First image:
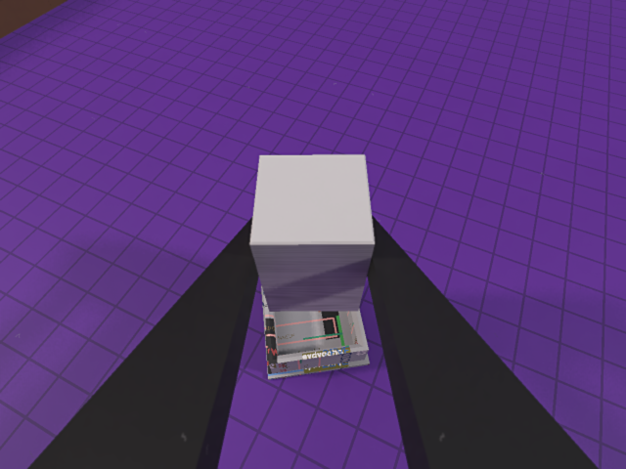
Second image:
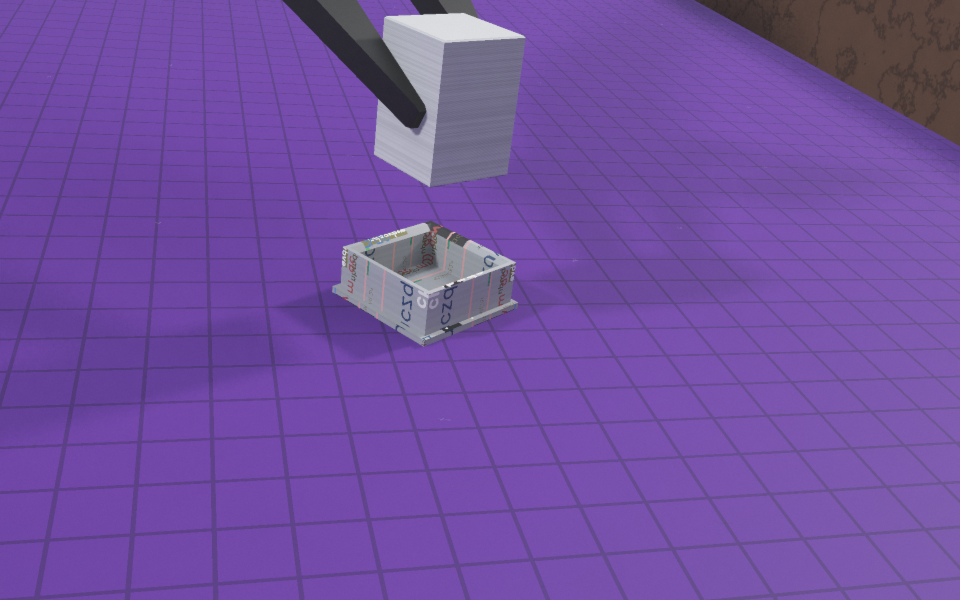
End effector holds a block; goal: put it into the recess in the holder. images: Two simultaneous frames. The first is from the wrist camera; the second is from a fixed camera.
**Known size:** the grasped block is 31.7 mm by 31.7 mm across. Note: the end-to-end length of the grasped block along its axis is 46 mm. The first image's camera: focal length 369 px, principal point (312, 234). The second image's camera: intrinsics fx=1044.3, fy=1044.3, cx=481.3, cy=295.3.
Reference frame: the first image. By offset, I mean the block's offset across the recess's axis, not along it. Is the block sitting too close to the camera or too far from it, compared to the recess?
Too far
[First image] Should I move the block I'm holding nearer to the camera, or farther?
I should move it nearer.
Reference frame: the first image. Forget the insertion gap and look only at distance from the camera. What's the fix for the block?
Move it toward the camera.
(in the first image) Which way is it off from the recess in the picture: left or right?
Right
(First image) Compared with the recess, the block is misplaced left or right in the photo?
Right
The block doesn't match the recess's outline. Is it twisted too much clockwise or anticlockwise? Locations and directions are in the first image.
clockwise
